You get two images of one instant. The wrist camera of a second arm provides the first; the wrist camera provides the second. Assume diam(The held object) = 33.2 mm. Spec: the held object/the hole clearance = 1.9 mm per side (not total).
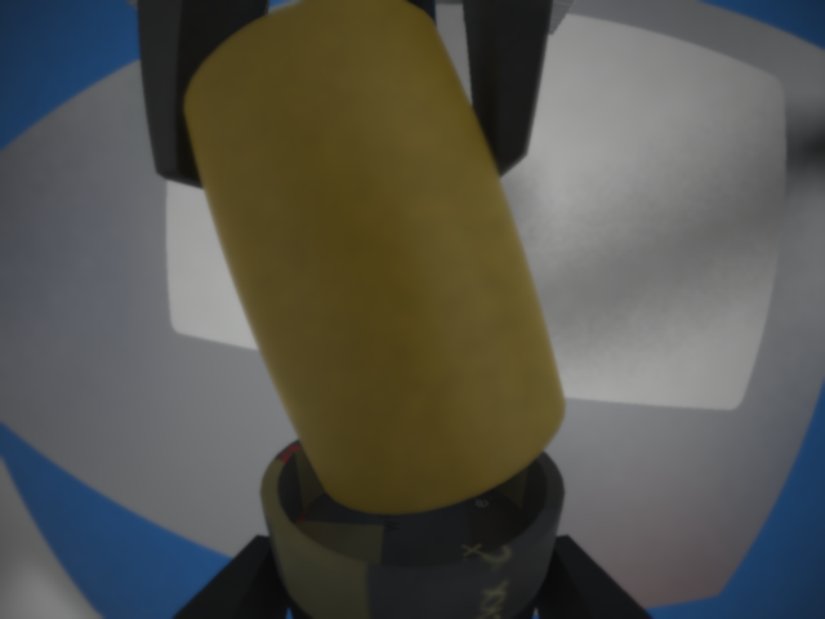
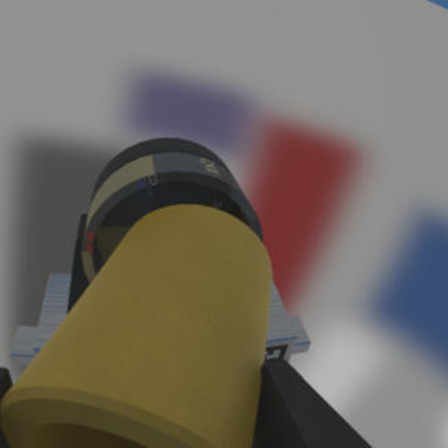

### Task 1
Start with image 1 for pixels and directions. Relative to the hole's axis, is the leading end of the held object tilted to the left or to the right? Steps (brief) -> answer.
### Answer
Leading end at (438,428)
30 mm back along its center line: (357,203)
If it were straight, that would be at (441,189)
The difference has a component of 84.2 px to the left
At about 8.43 px/mm, that's 84.2 / 8.43 = 10.0 mm
Its back end leans asin(10.0 / 30) = 19° that way, so its leading end points to the right
So: right

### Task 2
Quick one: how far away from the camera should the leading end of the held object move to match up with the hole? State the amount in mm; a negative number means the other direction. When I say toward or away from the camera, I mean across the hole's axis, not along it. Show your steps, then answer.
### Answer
Image 1: leading end at (438,428), hole at (412,472)
Image 2: leading end at (193,274), hole at (174,256)
Let g be the gap along the axis, d the offset away from image 1's camera, and s the offset to the right in image 1
s ≈ 3.4 mm
In image 1 it looks 5.8 mm out along the axis: 0.84 g + 0.53 d - 0.02 s = 5.8
In image 2 it looks 4.6 mm out along the axis: 0.55 g - 0.82 d + 0.18 s = 4.6
Solving: g = 7.1 mm, d = -0.1 mm
So: +0.1
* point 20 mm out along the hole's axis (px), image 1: (412,330)
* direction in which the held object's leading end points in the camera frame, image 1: [0.33, 0.93, 0.14]
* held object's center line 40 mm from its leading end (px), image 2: (131,426)
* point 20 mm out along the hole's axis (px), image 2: (184,313)
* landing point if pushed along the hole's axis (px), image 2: (189,256)
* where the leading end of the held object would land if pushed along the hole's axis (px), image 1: (437,473)
